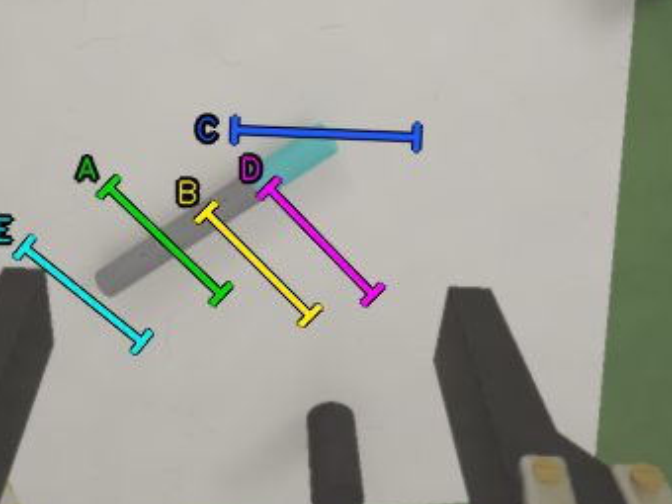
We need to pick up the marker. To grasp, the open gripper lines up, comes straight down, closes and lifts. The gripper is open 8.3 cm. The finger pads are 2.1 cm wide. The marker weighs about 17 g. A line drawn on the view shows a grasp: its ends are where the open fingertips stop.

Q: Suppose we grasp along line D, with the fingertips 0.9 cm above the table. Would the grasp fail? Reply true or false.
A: true
